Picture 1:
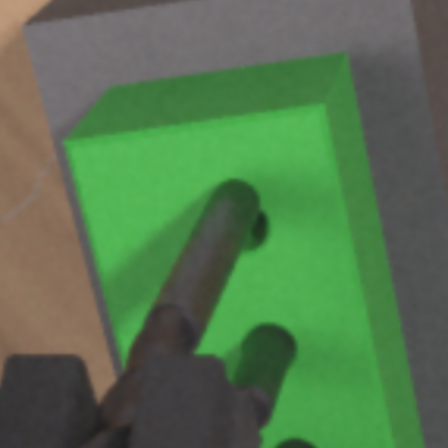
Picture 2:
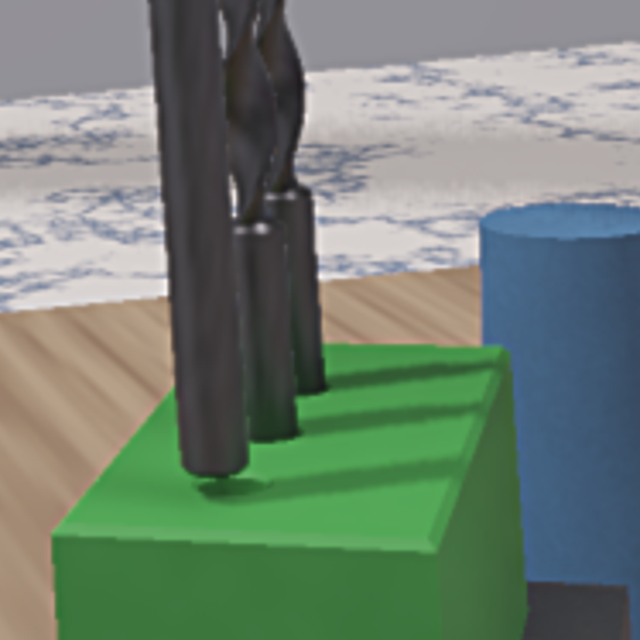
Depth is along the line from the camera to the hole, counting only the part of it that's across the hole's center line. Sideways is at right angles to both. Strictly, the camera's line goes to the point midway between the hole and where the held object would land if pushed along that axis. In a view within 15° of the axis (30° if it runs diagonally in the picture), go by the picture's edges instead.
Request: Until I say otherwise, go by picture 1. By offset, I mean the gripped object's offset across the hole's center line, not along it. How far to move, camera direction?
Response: 2.4 mm away from the camera.
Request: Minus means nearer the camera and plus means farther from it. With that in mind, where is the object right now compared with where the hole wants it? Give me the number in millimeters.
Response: -2.4 mm
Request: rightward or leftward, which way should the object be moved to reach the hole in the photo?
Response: rightward
